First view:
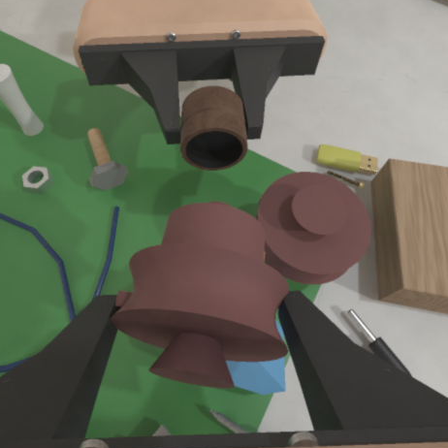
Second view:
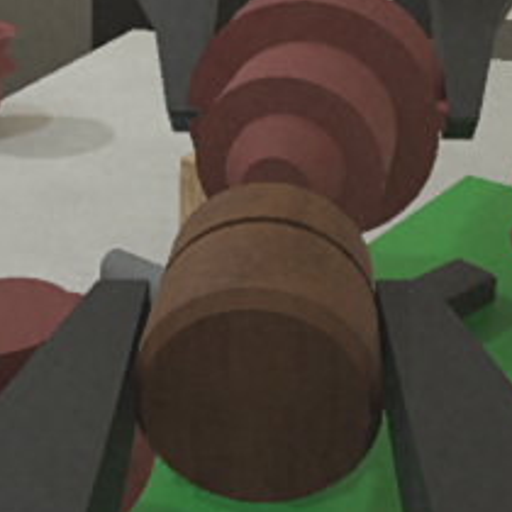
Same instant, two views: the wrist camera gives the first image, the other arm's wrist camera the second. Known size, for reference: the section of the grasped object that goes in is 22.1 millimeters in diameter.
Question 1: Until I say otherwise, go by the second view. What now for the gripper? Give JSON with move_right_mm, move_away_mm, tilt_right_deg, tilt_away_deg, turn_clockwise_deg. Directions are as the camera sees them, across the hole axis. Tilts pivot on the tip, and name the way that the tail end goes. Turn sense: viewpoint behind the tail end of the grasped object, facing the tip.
{"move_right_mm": 0.7, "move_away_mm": -1.9, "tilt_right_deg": -10, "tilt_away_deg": 3, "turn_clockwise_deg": 0}
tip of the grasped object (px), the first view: [218, 210]
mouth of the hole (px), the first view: [214, 150]
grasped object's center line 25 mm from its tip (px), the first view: [208, 271]
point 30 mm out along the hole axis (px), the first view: [216, 209]
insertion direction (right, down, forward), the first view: [-0.03, -0.80, 0.60]
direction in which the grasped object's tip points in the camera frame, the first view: [0.16, -0.77, 0.61]
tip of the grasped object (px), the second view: [276, 190]
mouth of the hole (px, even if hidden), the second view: [270, 274]
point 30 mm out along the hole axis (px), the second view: [281, 179]
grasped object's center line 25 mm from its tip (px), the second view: [304, 132]
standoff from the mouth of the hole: 29 mm
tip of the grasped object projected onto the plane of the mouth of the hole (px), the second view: [264, 284]
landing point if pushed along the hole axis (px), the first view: [216, 153]
